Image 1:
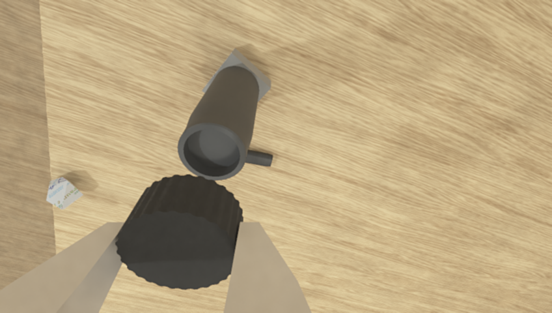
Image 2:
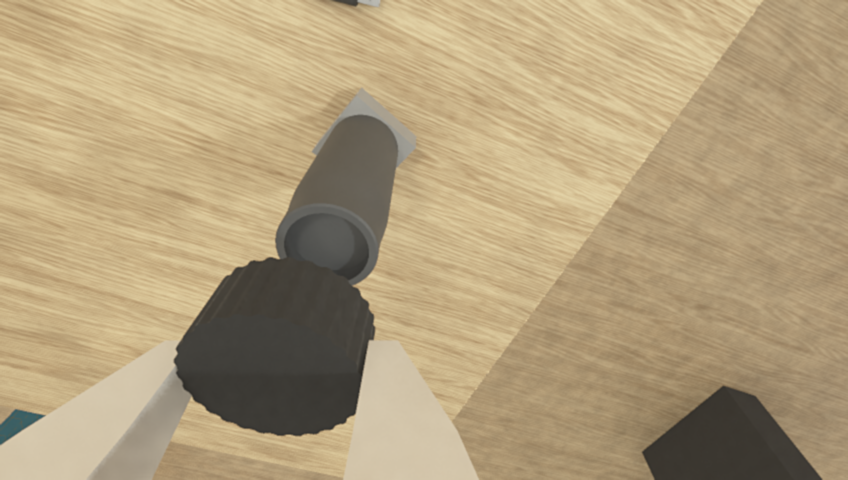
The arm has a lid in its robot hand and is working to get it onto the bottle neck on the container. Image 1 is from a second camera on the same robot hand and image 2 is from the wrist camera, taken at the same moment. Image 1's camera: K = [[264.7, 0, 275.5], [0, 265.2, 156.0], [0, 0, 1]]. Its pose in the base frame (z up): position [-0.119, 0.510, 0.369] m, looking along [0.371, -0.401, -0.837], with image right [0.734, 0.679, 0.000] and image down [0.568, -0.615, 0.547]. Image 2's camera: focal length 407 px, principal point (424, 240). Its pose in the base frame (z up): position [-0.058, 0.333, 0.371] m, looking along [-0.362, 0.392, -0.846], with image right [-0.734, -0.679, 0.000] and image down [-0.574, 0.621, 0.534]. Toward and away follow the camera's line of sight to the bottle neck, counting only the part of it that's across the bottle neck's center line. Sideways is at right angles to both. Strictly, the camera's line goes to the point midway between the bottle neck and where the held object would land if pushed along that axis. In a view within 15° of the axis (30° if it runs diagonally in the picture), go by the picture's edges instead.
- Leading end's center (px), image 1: (192, 215)
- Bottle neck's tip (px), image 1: (211, 154)
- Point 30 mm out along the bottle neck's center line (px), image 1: (199, 187)
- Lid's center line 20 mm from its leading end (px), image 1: (179, 252)
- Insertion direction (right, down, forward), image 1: [0.00, -0.55, 0.84]
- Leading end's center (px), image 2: (296, 321)
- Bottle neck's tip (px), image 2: (326, 250)
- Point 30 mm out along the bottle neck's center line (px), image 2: (308, 301)
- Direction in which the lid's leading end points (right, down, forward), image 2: [0.03, -0.55, 0.84]
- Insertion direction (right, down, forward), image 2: [0.00, -0.53, 0.85]
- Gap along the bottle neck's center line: 44.2 mm
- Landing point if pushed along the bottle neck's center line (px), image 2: (326, 240)
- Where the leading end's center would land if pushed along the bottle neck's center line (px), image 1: (212, 160)

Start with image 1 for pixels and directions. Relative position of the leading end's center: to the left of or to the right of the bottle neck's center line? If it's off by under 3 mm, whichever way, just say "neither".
neither

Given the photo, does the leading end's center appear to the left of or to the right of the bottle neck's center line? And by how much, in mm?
Right, 1.3 mm

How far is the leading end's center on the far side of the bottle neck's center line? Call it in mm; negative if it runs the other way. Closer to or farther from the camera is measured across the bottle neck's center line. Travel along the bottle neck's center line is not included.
4.4

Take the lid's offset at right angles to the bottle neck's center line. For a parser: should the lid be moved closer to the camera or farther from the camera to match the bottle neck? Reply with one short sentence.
It should be moved closer to the camera.
